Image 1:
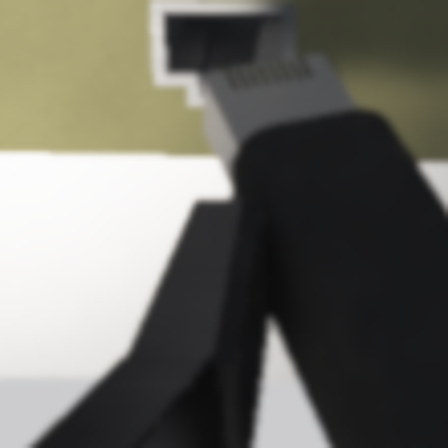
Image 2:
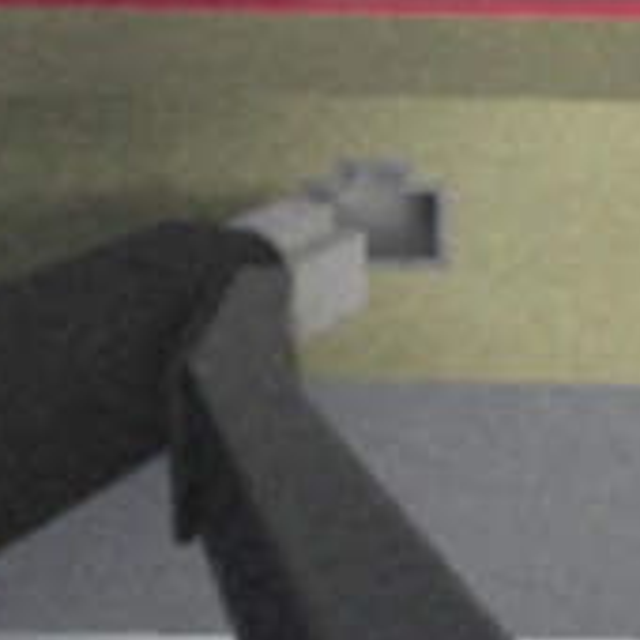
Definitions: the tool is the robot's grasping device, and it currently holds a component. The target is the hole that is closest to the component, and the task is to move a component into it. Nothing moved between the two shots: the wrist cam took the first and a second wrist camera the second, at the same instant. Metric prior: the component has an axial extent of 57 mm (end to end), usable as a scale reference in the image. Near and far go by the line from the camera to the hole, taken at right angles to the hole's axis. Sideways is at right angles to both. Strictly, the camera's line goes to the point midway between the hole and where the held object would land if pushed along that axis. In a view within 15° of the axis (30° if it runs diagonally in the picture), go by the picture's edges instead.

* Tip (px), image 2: (310, 260)
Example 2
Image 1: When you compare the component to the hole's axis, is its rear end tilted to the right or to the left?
Right
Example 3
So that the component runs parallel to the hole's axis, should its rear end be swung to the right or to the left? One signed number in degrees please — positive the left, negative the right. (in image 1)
22
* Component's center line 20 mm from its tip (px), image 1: (331, 214)
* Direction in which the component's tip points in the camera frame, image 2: [0.34, -0.13, 0.93]
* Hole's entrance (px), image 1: (223, 44)
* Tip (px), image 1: (262, 91)
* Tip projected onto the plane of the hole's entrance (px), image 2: (326, 220)
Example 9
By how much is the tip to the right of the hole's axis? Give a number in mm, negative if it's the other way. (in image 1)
4.7
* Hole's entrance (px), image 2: (375, 225)
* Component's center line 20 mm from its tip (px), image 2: (182, 322)
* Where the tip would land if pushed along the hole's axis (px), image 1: (271, 49)
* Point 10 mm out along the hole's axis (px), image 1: (212, 86)
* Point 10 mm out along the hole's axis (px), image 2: (362, 266)
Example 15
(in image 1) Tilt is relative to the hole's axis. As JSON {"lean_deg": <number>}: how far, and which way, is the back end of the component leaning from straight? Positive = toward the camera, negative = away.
{"lean_deg": -2}
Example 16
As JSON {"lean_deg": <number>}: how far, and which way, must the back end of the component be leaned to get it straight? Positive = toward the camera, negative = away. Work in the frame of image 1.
{"lean_deg": 2}
